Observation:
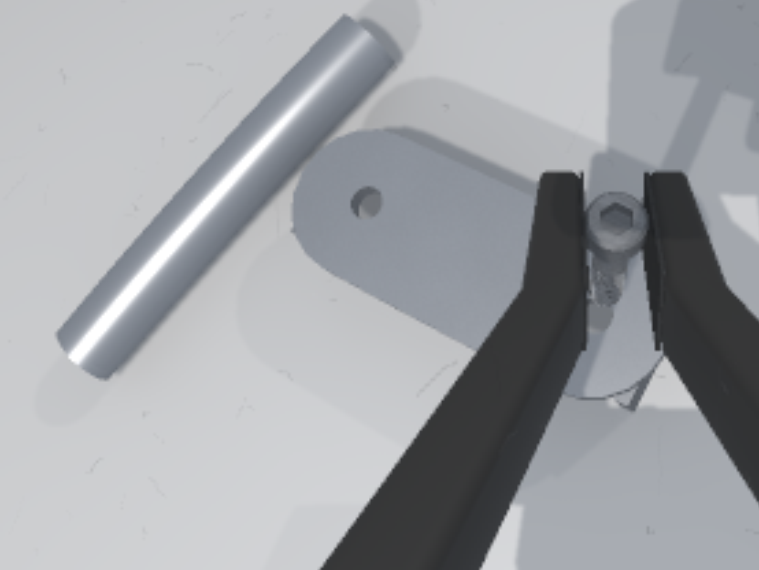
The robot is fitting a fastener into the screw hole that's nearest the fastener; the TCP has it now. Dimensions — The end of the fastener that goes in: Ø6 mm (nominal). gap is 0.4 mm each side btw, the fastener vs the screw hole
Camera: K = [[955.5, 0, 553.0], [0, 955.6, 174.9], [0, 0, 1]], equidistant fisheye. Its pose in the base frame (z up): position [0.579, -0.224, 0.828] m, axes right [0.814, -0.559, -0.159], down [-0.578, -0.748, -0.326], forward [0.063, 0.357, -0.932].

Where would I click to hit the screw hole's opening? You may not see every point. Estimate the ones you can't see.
[595, 315]
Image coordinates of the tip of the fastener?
[605, 291]
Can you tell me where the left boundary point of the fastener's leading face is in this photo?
[588, 291]
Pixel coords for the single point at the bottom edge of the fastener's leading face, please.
[605, 307]
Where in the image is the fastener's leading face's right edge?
[622, 291]
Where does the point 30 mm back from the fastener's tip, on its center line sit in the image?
[615, 223]
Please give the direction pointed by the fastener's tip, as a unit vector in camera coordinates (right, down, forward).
[0.00, 0.44, 0.90]
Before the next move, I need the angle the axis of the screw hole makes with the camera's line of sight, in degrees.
13°
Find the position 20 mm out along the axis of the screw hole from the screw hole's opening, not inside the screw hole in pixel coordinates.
[580, 292]
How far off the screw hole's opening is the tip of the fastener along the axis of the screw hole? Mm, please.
Unclear when looking along the axis: about 0 to 17 mm. A look from the side would settle it.
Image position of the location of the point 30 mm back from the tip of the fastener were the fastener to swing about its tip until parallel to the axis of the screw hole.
[583, 247]
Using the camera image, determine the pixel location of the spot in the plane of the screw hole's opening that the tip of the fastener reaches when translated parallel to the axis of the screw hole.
[610, 300]
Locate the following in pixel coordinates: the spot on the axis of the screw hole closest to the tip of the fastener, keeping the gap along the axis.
[589, 306]
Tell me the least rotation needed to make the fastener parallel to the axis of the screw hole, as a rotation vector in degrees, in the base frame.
[0, -11, 0]
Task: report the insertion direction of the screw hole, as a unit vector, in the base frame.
[0.00, 0.00, -1.00]
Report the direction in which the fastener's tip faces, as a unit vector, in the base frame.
[-0.20, -0.01, -0.98]
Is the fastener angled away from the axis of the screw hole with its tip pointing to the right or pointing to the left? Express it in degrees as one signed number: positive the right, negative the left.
-9
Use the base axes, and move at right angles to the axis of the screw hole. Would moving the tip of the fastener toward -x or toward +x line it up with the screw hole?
-x
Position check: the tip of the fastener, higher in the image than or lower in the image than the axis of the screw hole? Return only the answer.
Higher
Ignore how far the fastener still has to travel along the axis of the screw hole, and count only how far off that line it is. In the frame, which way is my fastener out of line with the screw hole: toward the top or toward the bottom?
top
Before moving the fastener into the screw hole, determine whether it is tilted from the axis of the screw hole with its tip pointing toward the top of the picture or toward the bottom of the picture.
Down
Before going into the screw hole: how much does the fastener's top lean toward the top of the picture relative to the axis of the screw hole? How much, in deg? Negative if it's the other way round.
+7
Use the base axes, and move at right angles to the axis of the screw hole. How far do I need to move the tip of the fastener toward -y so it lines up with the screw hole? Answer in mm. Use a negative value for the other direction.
+0.5
